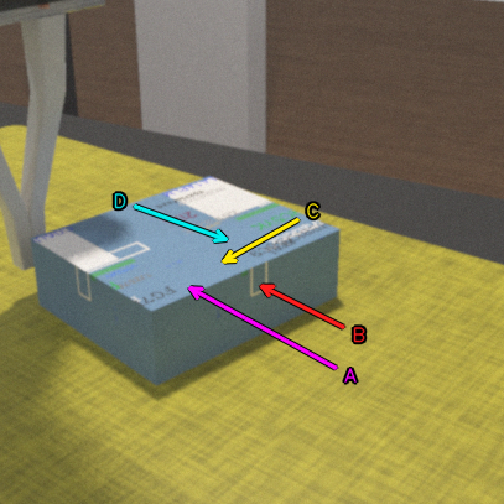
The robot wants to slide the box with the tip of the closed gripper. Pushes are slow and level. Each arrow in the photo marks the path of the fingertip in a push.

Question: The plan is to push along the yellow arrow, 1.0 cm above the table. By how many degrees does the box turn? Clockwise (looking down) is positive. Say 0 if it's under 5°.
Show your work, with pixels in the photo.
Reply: The push goes from [297, 220] to [224, 261].
In the photo, it goes mostly left.
The center of mass is at [186, 267]. Projected to the push's height, it's at [187, 281].
The push's line passes through the center of mass.
Pushing left, through the center of mass, slides it with almost no turn.
Answer: 0
